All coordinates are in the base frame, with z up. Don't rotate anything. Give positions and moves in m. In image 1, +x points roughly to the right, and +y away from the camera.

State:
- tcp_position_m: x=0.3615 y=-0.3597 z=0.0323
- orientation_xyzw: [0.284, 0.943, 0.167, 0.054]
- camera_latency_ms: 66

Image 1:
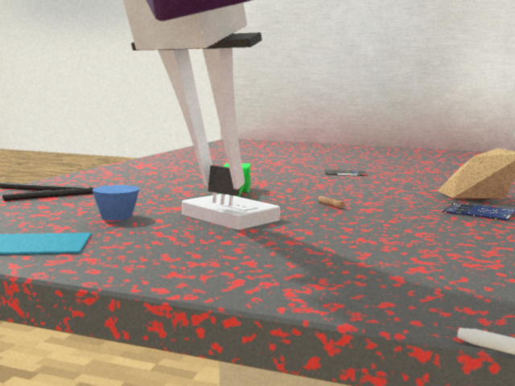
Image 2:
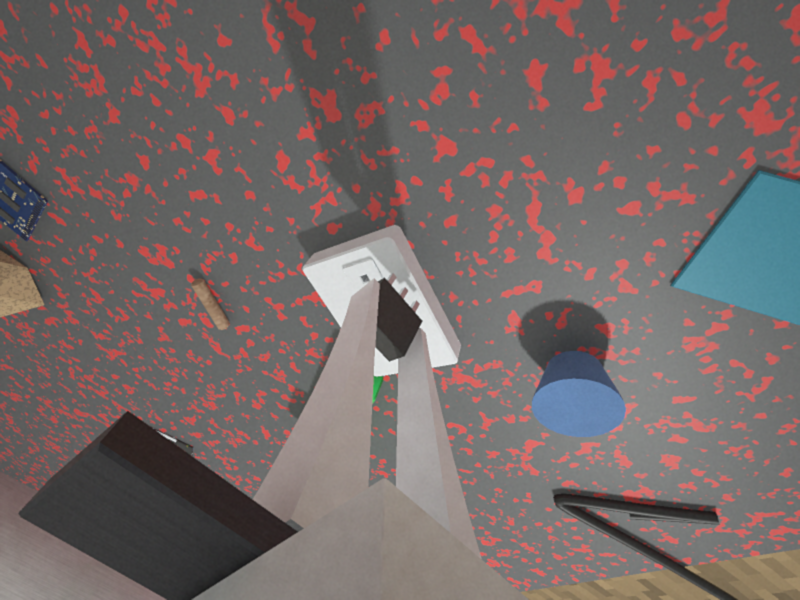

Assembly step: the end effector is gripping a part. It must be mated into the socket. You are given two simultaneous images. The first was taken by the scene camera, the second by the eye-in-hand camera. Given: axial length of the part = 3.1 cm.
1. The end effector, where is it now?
x=0.3615 y=-0.3597 z=0.0323
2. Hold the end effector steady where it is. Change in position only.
x=0.0000 y=0.0000 z=0.0000
